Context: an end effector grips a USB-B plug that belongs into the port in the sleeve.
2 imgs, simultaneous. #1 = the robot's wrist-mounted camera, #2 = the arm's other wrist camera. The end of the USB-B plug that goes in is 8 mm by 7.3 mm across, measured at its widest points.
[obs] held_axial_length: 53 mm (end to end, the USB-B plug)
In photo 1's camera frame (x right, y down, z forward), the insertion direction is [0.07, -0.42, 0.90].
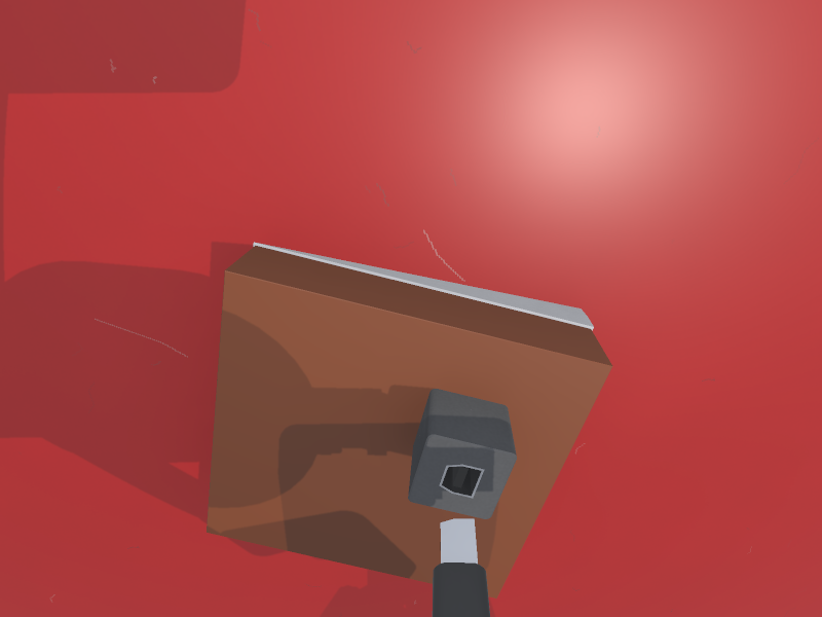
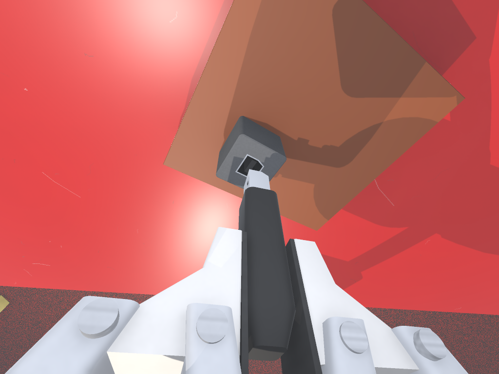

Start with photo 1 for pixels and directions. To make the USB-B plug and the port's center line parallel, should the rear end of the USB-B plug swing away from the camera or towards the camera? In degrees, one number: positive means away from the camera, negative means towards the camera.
0

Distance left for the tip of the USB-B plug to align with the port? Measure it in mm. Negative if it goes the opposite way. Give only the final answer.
-1

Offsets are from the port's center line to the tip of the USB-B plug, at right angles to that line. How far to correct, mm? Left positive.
-1 mm

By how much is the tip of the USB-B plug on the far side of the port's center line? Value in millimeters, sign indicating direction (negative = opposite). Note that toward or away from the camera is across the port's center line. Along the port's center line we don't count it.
3

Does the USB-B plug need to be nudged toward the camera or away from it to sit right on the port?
Toward it

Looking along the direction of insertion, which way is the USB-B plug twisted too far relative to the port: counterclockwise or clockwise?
counterclockwise

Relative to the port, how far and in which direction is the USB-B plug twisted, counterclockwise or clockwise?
It's twisted 16° counterclockwise.
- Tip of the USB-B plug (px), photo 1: x=457, y=531
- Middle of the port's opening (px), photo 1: x=460, y=479
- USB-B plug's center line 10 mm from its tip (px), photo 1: x=459, y=573
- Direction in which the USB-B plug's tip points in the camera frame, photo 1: [0.06, -0.41, 0.91]
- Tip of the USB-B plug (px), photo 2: x=256, y=179
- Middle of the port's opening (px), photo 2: x=250, y=167
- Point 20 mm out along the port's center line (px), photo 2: x=252, y=199
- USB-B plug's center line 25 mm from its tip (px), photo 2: x=259, y=233
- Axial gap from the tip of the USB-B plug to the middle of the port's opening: 12 mm
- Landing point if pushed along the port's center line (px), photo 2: x=254, y=162
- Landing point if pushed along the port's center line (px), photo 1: x=456, y=488

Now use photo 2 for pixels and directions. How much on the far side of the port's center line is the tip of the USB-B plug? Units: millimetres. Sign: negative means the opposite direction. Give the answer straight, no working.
-2

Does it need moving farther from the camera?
Yes.
